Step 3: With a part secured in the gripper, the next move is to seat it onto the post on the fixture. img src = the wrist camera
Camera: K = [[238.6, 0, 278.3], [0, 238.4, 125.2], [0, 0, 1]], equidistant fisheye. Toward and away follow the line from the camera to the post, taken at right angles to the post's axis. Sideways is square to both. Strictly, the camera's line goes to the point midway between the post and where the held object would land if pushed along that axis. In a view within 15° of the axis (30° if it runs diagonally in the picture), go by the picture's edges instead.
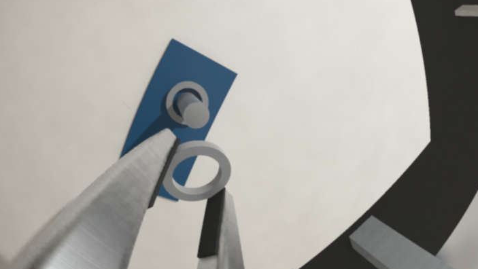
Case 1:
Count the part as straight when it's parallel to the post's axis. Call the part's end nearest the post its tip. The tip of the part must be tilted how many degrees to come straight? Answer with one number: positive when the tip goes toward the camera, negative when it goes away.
-13°
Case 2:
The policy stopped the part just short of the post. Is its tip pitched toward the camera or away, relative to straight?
Its tip is pitched toward the camera.
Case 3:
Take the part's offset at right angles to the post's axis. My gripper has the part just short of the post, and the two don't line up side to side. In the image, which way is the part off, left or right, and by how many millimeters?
Left, 12.2 mm
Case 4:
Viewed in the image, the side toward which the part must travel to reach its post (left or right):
Right
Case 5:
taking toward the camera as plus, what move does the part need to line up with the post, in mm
+12.7 mm
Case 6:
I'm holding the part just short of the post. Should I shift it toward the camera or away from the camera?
I should shift it toward the camera.
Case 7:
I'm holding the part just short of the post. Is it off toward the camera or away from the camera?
It's off away from the camera.
